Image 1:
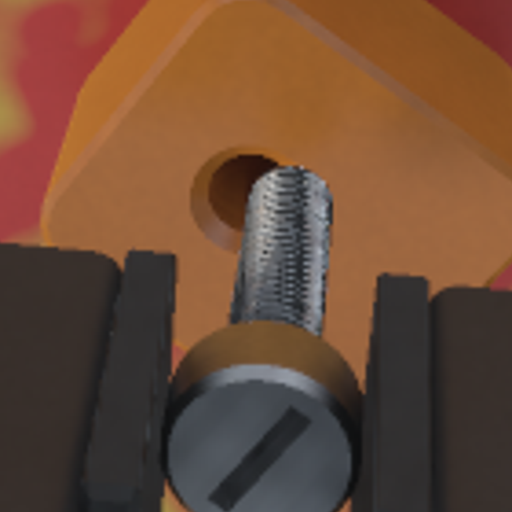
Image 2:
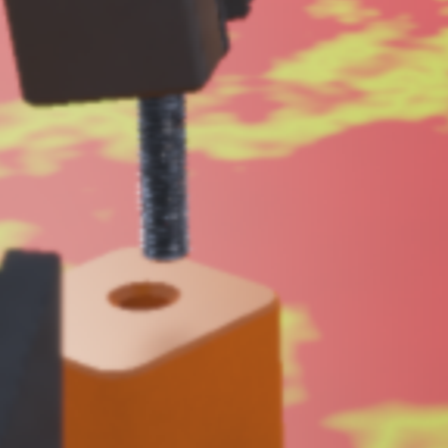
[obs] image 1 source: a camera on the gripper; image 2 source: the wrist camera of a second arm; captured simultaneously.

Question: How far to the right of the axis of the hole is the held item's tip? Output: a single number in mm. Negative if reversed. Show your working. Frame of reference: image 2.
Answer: Tip at (165, 254), hole at (143, 296)
Gap along the axis ≈ 5.6 mm
Pushed straight in, it lands at (168, 307)
Its miss has a component of 23.6 px to the right
Scale that way ≈ 10.12 px/mm
Offset = 23.6 / 10.12 = 2.3 mm
So: 2.3
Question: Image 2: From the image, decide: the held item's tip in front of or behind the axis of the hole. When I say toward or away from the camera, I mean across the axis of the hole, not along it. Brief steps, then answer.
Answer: Image 2: tip at (165, 254), hole at (143, 296)
Image 1: tip at (291, 202), hole at (250, 201)
Let g be the gap along the axis, d the offset away from image 2's camera, and s the offset to the right in image 2
s ≈ 2.3 mm
In image 2 it looks 3.9 mm out along the axis: 0.92 g + 0.4 d = 3.9
In image 1 it looks 2.3 mm across the axis (right is positive): -0.97 d - 0.25 s = 2.3
Solving: g = 5.5 mm, d = -3.0 mm
So: In front
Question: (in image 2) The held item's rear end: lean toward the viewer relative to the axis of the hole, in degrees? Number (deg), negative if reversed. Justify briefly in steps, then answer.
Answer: If it were straight, the held item would be seen about 67° from end-on
It's seen about 68° from end-on
Its rear end leans 68 - 67 = 1° away from the viewer, so its tip points toward the viewer
So: -1
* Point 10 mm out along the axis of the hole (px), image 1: (240, 278)
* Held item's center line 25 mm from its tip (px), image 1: (262, 431)
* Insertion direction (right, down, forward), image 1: [0.08, -0.39, 0.92]
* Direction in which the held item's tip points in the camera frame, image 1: [0.10, -0.38, 0.92]
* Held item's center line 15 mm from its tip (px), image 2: (161, 107)
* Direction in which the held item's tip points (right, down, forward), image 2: [0.01, 0.95, 0.31]
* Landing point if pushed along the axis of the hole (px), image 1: (294, 161)
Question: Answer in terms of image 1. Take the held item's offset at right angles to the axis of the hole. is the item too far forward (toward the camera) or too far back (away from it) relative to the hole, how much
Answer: too far forward, 3.0 mm
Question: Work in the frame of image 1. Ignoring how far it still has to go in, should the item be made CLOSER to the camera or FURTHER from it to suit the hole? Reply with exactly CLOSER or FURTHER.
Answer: FURTHER
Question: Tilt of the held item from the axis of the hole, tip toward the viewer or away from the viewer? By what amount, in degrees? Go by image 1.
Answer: 0 degrees
